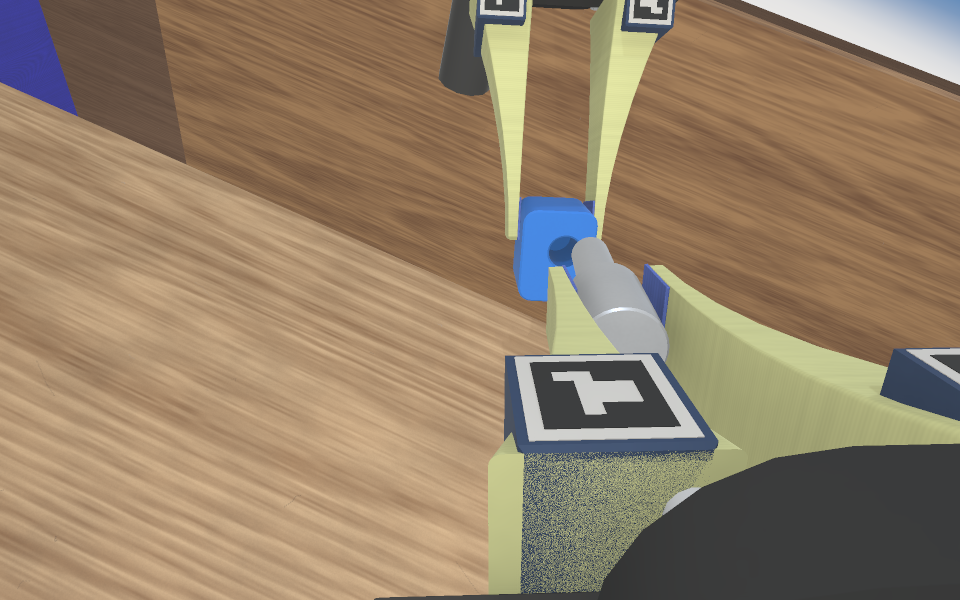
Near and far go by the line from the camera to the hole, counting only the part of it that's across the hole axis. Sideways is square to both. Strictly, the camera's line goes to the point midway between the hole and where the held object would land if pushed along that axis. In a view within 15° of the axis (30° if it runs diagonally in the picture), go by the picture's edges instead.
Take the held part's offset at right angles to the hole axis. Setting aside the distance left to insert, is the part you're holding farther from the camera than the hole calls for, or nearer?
Nearer
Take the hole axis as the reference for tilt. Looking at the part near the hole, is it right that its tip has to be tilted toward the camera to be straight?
Yes
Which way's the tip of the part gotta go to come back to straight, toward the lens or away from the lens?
Toward
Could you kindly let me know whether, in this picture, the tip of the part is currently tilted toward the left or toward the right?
The tip is tilted toward the right.
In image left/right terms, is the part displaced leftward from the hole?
No
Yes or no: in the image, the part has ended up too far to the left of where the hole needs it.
No
